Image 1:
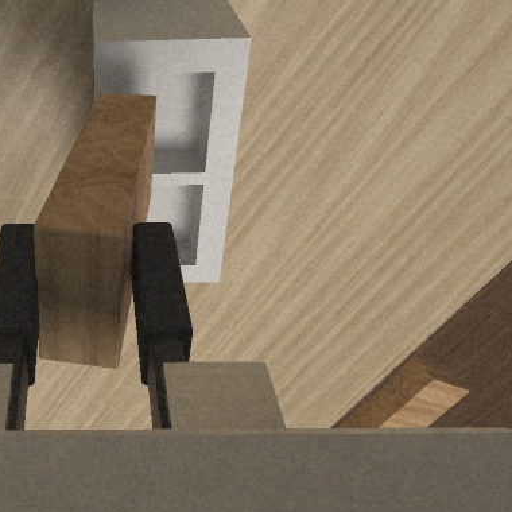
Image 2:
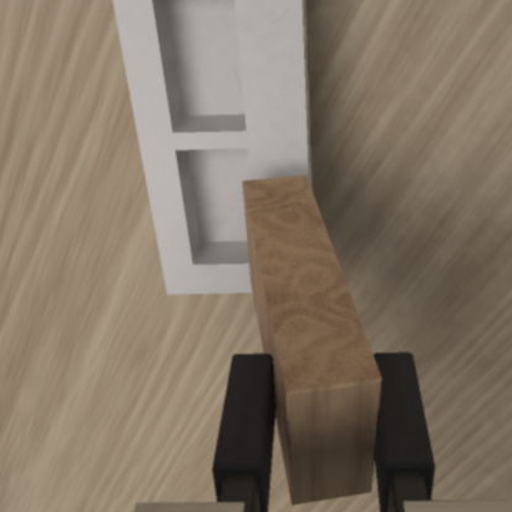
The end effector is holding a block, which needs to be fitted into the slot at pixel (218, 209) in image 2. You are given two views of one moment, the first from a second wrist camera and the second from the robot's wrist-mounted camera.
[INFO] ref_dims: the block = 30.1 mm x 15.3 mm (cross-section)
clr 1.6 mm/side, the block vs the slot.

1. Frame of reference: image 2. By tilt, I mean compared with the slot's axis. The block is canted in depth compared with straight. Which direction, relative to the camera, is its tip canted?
Toward the camera

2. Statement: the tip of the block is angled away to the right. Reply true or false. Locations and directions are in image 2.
false

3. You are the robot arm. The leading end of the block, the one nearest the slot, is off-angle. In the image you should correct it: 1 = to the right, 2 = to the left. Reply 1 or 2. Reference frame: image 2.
1

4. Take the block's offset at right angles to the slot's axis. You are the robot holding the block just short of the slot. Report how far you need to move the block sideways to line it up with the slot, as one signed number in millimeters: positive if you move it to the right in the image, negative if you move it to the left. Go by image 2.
-15.6 mm

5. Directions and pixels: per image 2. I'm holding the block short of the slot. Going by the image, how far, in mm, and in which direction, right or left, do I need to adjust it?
15.6 mm, left

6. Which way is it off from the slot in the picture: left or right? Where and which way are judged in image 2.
Right
